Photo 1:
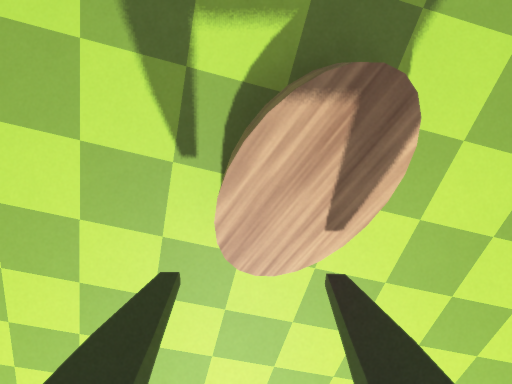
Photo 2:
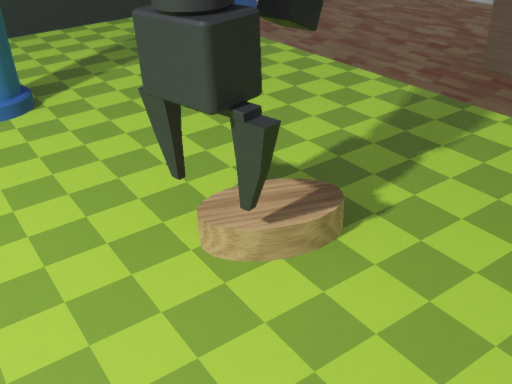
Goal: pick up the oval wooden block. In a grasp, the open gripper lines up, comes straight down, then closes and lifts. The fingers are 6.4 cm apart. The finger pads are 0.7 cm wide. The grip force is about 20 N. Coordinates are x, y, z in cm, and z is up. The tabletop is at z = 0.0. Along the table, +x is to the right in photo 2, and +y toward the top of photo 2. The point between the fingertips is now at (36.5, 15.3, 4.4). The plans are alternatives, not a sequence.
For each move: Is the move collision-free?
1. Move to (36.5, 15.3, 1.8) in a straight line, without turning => No.
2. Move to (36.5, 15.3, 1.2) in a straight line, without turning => No.
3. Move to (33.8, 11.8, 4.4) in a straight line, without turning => Yes.
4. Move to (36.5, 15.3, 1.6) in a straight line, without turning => No.
